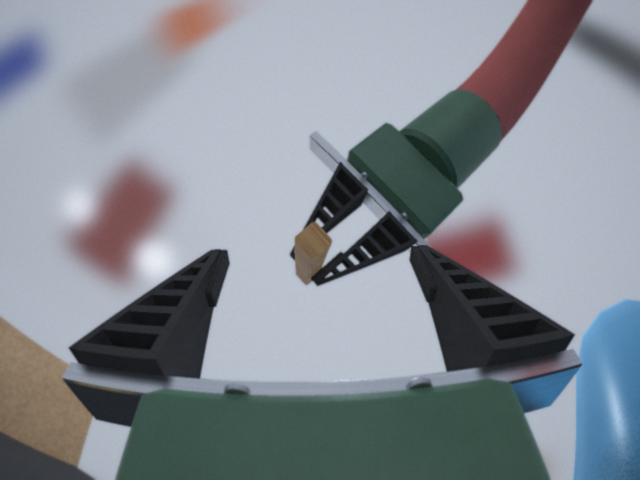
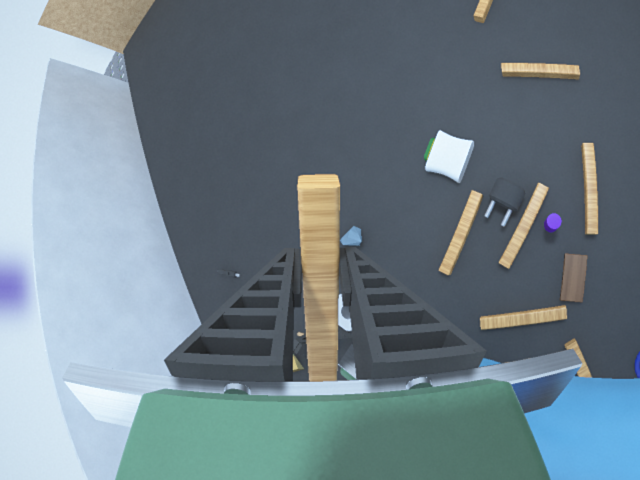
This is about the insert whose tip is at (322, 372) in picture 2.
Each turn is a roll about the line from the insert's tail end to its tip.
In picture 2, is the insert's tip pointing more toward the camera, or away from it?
Away
